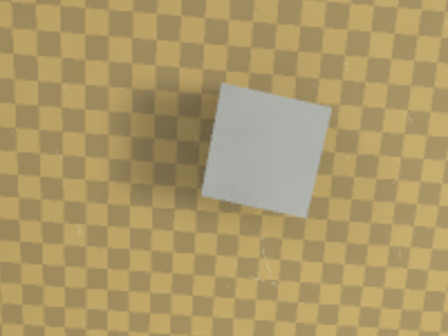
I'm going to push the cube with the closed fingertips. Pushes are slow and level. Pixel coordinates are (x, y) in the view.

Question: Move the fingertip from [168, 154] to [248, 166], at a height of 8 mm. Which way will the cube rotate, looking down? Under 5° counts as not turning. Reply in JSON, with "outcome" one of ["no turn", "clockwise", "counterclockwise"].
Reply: {"outcome": "counterclockwise"}
